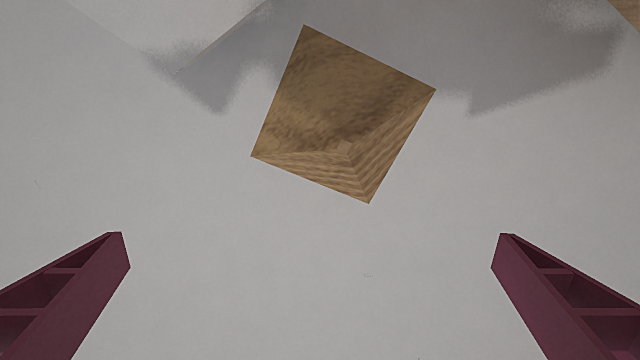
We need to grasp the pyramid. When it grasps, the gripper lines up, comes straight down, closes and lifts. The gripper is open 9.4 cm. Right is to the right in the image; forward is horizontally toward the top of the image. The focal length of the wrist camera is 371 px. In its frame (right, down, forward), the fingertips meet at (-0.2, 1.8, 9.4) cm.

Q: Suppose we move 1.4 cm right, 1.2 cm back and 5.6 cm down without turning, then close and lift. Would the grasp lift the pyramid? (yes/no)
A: no

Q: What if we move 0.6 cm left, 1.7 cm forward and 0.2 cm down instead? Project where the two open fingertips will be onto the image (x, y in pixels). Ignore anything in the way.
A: (85, 186) and (480, 189)

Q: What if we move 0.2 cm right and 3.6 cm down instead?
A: (180, 185) and (456, 187)
